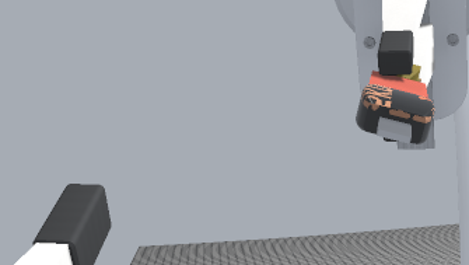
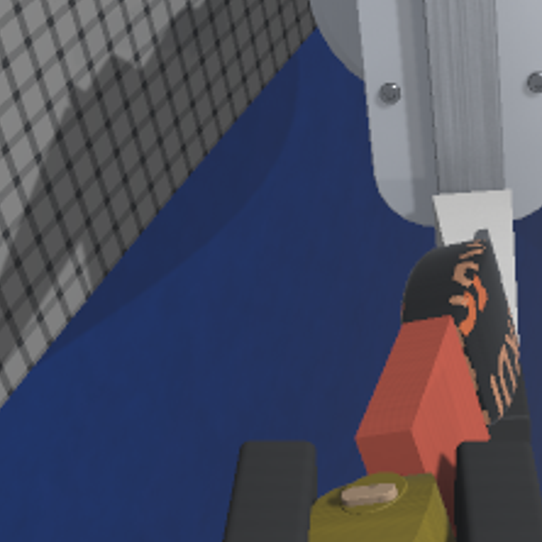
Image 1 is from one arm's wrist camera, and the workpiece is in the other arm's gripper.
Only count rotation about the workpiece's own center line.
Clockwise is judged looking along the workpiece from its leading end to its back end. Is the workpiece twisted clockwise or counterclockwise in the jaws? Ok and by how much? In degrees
clockwise, 17°

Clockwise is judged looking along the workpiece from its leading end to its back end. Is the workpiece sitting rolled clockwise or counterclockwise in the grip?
clockwise

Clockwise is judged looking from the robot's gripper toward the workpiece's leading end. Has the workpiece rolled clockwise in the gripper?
no

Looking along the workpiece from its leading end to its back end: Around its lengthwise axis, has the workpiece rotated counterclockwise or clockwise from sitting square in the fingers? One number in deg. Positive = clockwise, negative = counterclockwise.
+17
